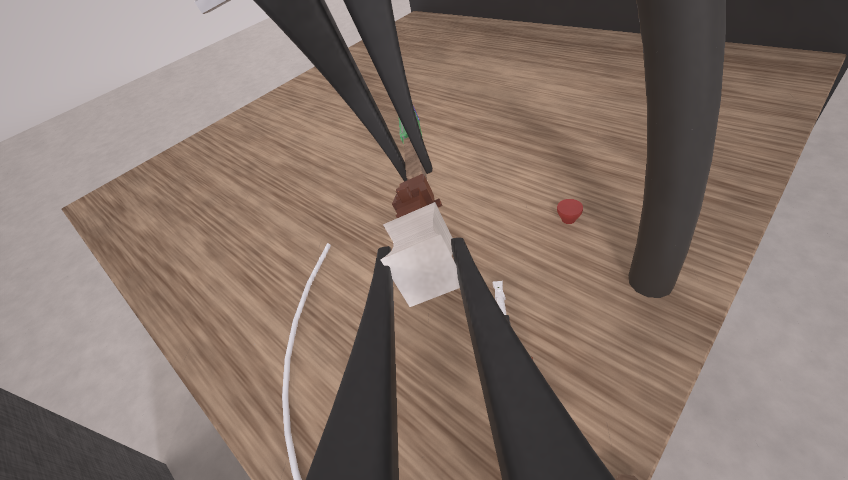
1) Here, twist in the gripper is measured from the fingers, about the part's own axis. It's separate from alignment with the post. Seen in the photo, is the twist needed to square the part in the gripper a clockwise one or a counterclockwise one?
It's a clockwise twist.
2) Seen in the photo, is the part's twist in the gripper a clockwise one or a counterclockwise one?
It's a counterclockwise twist.
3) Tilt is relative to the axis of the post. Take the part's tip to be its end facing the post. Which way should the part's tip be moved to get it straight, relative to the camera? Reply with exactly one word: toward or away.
toward
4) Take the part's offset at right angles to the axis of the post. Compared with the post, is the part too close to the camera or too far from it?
Too close
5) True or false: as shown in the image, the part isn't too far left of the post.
False
